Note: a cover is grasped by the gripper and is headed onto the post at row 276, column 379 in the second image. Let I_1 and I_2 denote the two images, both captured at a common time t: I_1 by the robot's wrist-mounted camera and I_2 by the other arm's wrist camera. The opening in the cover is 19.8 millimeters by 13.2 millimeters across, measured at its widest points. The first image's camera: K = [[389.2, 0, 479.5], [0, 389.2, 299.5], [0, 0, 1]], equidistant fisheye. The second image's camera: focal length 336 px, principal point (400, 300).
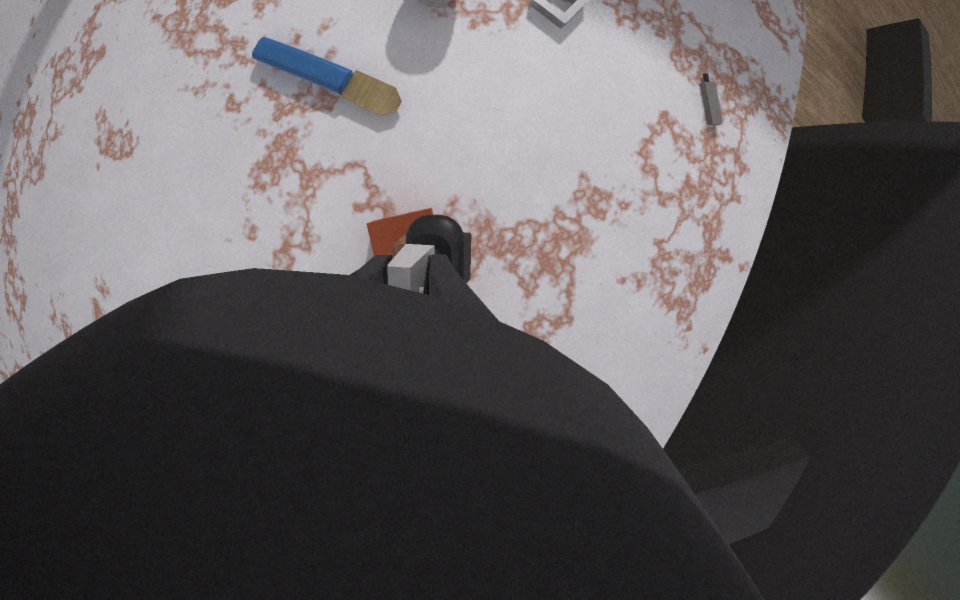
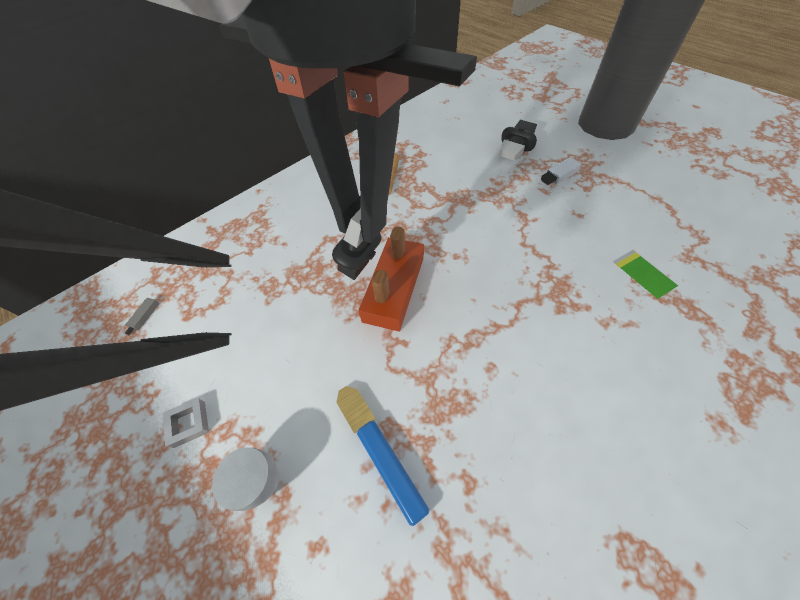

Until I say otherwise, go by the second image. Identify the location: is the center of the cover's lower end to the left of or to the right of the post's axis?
Left

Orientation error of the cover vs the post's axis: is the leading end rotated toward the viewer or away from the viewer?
Away

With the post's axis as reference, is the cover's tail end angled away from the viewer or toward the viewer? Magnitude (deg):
9 deg toward

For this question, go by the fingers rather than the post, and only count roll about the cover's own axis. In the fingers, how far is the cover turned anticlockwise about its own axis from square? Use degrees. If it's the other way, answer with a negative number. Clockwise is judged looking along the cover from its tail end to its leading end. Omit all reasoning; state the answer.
0

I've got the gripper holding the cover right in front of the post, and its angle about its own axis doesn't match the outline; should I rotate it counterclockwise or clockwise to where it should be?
Rotate it 13° counterclockwise.

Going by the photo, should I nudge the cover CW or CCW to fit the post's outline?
Nudge it 13° CCW.

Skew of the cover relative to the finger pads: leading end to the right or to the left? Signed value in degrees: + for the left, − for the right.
17

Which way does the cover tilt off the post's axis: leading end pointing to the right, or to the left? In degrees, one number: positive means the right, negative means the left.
-15

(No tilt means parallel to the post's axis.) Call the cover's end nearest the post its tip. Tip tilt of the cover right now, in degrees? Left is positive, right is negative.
+15°

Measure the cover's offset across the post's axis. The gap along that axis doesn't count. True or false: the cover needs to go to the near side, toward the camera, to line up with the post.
True

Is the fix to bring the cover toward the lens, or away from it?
Toward the lens, 15.7 mm.

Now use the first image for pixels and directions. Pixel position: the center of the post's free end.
(404, 257)

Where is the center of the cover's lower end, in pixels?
(453, 255)

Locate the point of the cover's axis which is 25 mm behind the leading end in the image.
(438, 267)

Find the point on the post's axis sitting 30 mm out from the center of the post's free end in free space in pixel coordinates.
(397, 268)

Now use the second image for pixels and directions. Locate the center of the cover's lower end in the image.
(353, 265)

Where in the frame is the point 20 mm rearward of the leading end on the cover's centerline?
(355, 252)

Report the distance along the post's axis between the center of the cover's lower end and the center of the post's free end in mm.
3.3 mm

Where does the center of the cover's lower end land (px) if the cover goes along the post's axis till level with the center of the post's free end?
(353, 267)

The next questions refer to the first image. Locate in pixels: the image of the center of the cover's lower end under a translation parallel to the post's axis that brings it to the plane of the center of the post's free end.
(453, 254)

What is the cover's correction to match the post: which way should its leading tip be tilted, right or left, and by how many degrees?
Left, 17 degrees

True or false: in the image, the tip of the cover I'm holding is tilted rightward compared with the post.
True
